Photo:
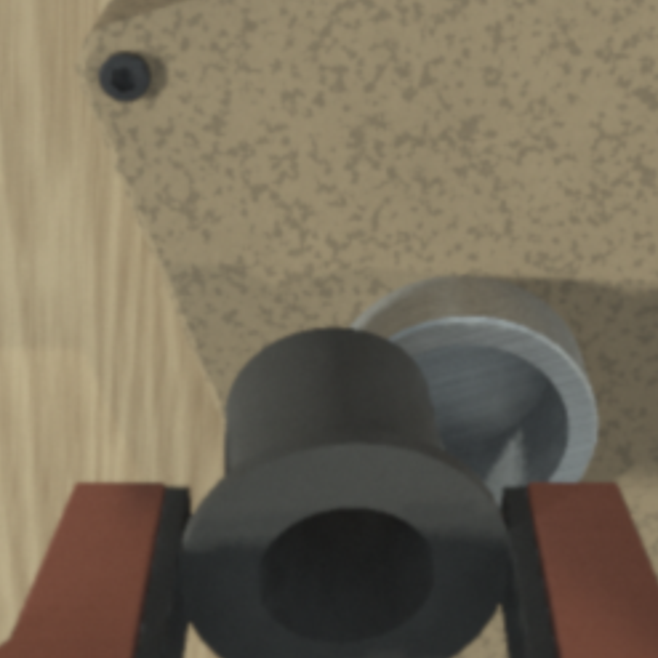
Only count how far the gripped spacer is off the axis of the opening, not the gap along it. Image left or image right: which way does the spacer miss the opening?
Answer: Image left
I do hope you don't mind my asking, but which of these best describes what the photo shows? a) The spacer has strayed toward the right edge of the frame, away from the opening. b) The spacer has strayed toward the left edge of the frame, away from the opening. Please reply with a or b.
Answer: b
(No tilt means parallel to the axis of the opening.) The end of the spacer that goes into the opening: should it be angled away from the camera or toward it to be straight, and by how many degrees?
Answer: Away from the camera, 3°
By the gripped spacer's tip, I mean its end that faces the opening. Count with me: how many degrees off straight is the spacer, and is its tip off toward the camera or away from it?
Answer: 3 degrees, toward the camera.
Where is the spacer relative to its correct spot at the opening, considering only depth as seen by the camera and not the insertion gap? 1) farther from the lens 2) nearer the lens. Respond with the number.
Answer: 2
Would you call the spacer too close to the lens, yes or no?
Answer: Yes
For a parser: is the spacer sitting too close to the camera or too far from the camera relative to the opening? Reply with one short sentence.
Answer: It is too close to the camera.
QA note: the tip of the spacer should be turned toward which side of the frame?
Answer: Right
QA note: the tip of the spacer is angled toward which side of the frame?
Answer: Left
